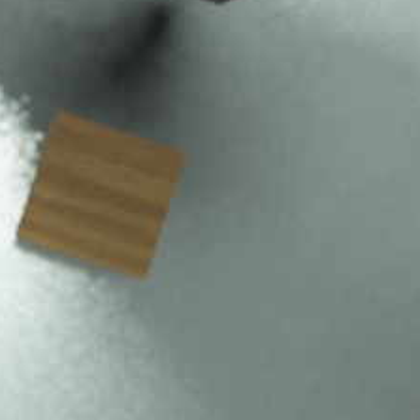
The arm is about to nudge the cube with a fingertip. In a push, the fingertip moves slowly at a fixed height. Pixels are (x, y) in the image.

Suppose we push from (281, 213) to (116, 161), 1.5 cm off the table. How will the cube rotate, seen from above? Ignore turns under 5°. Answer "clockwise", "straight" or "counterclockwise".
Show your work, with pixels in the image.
In the image, it goes mostly left.
The center of mass is at (95, 196).
The push's line passes above the center of mass.
Pushing left, above the center of mass, turns it counterclockwise.
Answer: counterclockwise
